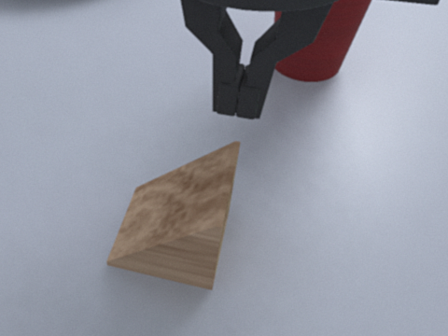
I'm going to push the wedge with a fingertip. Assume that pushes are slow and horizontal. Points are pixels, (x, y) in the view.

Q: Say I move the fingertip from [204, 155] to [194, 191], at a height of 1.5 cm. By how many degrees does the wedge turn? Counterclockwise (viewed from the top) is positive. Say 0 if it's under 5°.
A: 0
